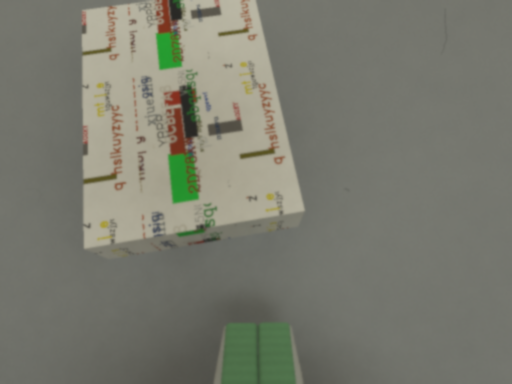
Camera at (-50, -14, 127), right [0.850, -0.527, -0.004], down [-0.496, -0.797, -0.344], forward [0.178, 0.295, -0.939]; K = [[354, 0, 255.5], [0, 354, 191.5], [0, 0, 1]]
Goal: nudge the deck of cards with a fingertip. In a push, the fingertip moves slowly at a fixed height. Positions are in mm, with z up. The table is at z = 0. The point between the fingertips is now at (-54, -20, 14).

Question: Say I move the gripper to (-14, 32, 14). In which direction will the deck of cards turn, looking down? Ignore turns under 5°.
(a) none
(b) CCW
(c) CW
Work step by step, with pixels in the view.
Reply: The push goes from (257, 346) to (275, 147).
In the view, it goes mostly up.
The center of mass is at (185, 114). Projected to the push's height, it's at (183, 108).
The push's line passes right of the center of mass.
Pushing up, right of the center of mass, turns it counterclockwise.
Answer: b
